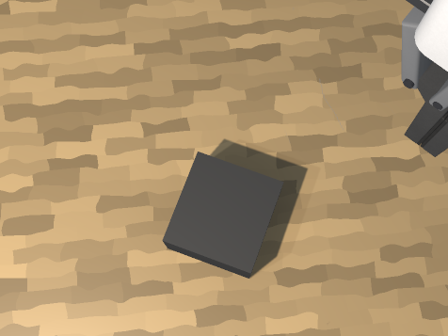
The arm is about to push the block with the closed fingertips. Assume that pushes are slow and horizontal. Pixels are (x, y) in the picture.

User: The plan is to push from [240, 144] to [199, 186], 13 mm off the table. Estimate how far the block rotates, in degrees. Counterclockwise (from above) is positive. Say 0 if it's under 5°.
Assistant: 27
